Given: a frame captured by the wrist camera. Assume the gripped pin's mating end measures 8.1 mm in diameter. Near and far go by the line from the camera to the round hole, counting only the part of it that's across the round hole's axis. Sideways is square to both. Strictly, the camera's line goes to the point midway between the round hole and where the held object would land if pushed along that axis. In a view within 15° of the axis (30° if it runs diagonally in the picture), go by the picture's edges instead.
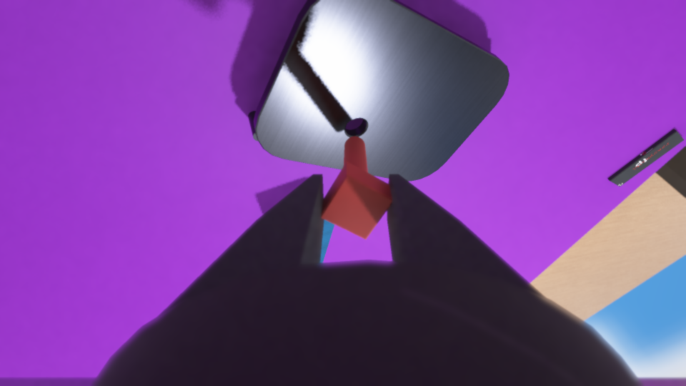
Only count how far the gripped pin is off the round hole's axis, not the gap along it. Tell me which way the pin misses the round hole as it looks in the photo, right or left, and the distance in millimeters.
Left, 4 millimeters

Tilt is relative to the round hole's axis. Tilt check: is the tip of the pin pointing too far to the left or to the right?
right

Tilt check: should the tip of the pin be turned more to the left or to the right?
left

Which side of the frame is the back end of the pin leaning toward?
Left

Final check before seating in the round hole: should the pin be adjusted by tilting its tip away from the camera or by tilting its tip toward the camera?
It should be adjusted by tilting its tip 29° toward the camera.
